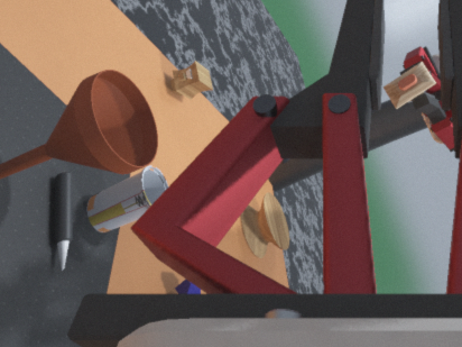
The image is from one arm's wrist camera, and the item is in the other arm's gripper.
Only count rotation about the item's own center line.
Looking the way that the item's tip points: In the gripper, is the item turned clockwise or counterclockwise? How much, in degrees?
clockwise, 9 degrees

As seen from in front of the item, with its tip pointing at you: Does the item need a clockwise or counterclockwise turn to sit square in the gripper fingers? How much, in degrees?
clockwise, 9 degrees
